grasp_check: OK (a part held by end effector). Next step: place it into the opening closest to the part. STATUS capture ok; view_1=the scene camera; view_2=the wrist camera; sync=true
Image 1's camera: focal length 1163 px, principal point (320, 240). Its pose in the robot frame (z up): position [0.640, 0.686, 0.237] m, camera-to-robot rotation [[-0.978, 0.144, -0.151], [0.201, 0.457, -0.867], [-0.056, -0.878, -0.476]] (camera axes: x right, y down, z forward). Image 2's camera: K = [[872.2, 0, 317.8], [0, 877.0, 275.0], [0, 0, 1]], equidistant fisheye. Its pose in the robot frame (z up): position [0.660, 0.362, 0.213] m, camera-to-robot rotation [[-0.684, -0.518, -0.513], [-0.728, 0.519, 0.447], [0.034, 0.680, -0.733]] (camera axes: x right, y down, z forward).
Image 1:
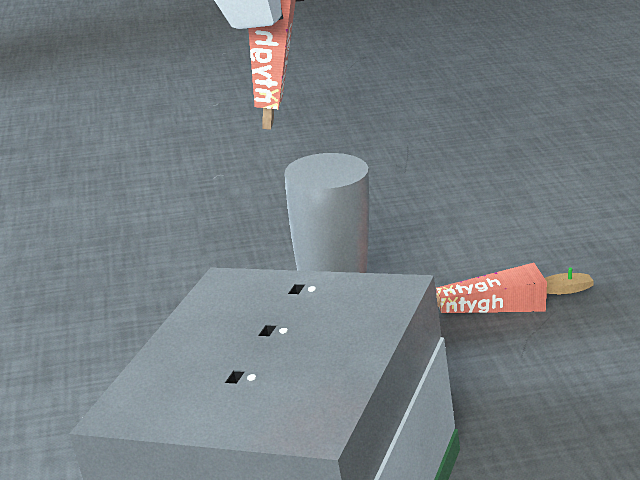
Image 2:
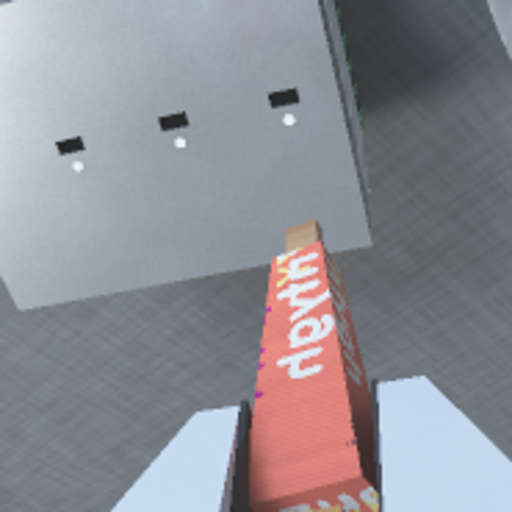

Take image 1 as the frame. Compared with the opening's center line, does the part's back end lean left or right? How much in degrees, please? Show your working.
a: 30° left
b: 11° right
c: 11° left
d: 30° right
Tip at (268, 125)
20 mm back along its center line: (270, 51)
If it were straight, that would be at (254, 50)
The difference has a component of 15.7 px right
At about 4.06 px/mm, that's 15.7 / 4.06 = 3.9 mm
Its back end leans asin(3.9 / 20) = 11° that way, so its tip points left
=> b
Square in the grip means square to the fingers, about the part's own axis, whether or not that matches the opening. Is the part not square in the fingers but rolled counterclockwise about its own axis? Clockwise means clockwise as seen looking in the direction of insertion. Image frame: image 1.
yes
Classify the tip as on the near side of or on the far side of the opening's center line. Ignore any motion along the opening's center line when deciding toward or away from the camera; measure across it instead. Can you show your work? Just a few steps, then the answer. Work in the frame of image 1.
Image 1: tip at (268, 125), opening at (296, 288)
Image 2: tip at (303, 228), opening at (284, 98)
Let g be the gap along the axis, d the offset away from image 1's camera, and s the offset to the right in image 1
s ≈ 0.4 mm
In image 1 it looks 42.2 mm out along the axis: 0.88 g + 0.47 d = 42.2
In image 2 it looks 17.3 mm out along the axis: 0.43 g - 0.6 d + 0.67 s = 17.3
Solving: g = 45.6 mm, d = 4.3 mm
=> far side
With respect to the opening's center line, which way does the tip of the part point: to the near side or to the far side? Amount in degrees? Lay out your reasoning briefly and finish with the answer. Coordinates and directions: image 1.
If it were straight, the part would be seen about 70° from end-on
It's seen about 65° from end-on
Its back end leans 70 - 65 = 5° to the near side, so its tip points to the far side
=> far side, 5°
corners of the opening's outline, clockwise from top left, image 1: (295, 284), (304, 284), (298, 293), (288, 293)
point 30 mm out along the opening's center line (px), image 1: (278, 187)
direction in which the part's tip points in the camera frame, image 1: [-0.05, 0.86, 0.51]
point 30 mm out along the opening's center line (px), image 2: (279, 183)
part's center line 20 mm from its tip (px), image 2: (311, 347)
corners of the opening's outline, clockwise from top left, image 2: (268, 94), (295, 88), (299, 102), (272, 108)
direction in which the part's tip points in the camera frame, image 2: [-0.06, -0.75, 0.65]
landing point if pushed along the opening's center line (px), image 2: (304, 86)
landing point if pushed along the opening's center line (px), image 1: (296, 281)
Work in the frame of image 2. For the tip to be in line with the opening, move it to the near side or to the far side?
far side
